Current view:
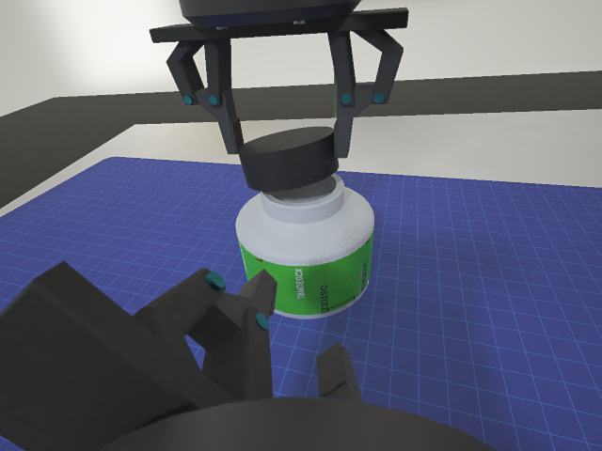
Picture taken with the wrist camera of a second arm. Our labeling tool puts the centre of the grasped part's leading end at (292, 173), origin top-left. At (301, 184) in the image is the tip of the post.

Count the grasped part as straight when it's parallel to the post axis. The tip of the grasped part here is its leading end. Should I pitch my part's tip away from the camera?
Yes.
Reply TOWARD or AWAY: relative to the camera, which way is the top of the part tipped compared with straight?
AWAY
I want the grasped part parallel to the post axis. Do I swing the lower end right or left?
left
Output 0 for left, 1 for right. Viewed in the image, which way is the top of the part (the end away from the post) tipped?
0
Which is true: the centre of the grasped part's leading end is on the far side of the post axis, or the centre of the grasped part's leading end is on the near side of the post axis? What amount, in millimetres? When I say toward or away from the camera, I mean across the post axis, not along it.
far side, 0.8 mm
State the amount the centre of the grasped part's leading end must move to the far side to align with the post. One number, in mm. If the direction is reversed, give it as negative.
-0.8
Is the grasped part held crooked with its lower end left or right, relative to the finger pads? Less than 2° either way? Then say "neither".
right
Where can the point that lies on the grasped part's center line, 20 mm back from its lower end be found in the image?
(285, 140)
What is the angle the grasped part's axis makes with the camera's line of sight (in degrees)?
74°
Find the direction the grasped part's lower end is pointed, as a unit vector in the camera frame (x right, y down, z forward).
[0.19, 0.88, 0.44]
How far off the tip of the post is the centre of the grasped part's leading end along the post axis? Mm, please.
7.5 mm
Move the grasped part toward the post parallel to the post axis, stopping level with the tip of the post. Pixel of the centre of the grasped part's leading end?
(293, 184)
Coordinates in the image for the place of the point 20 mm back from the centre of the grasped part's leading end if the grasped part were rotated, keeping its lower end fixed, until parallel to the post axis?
(289, 141)
